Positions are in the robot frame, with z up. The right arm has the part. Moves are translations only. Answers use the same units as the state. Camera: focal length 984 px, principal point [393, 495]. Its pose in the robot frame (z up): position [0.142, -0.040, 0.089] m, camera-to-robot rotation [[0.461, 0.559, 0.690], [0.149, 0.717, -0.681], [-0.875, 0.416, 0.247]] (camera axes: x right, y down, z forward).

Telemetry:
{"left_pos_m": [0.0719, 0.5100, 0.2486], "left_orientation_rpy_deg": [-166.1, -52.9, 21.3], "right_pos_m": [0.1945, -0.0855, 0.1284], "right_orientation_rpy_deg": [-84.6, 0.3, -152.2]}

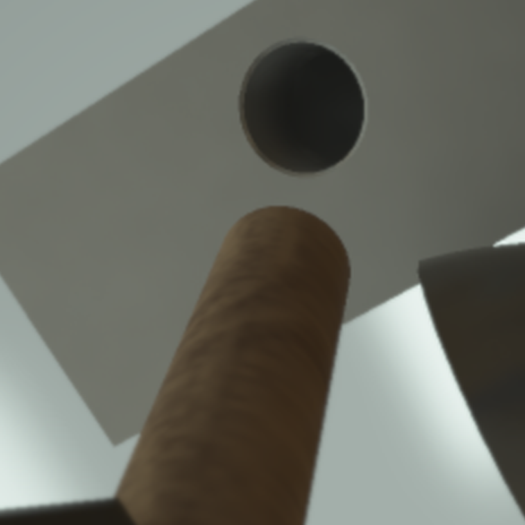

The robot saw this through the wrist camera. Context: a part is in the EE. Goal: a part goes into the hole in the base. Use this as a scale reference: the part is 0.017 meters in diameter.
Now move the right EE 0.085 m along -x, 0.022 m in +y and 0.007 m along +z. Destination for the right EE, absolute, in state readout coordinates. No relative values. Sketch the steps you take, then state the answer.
Now at [0.1945, -0.0855, 0.1284]
Move by [-0.0850, 0.0220, 0.0070]
x: 0.1945 - 0.0850 = 0.1095
y: -0.0855 + 0.0220 = -0.0635
z: 0.1284 + 0.0070 = 0.1354
Answer: [0.1095, -0.0635, 0.1354]
